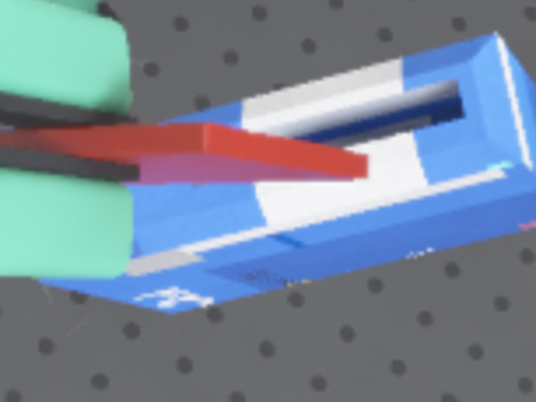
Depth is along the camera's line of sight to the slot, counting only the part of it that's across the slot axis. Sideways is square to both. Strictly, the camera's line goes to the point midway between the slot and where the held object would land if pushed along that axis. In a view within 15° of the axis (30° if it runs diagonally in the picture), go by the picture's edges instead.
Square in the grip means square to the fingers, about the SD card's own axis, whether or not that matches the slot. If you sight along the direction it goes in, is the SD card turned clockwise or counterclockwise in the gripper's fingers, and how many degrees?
Clockwise, 2 degrees
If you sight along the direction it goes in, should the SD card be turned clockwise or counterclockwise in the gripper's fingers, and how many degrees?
Counterclockwise, 2 degrees
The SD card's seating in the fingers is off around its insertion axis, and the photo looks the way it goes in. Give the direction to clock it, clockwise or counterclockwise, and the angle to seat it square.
counterclockwise, 2°
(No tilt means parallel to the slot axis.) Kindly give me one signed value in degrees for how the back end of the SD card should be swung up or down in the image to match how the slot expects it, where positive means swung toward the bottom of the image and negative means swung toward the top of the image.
-7°
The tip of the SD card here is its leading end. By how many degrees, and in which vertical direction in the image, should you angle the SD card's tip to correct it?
7° down
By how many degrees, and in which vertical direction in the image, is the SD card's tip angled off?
7° up
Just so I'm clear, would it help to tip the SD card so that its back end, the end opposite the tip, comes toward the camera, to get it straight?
Yes
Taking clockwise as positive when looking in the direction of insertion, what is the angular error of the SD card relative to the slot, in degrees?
14°
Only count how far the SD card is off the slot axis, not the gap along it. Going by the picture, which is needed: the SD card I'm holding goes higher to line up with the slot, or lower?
higher
